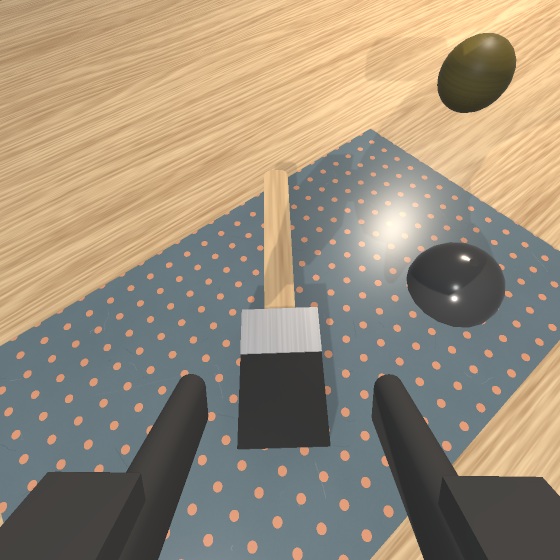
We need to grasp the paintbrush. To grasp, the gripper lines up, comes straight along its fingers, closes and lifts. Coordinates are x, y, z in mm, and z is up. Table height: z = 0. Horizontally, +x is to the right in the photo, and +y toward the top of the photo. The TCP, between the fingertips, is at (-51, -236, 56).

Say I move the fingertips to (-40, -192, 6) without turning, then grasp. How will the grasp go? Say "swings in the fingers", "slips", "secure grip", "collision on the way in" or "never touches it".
collision on the way in

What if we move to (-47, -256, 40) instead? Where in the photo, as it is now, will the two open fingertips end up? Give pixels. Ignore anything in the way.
(222, 457) and (379, 459)

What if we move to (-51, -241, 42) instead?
(214, 417) and (364, 418)

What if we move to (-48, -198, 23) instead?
(237, 331) and (352, 330)

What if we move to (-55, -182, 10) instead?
(230, 312) and (333, 312)

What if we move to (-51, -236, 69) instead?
(199, 391) and (380, 391)

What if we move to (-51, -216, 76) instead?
(202, 326) and (375, 325)
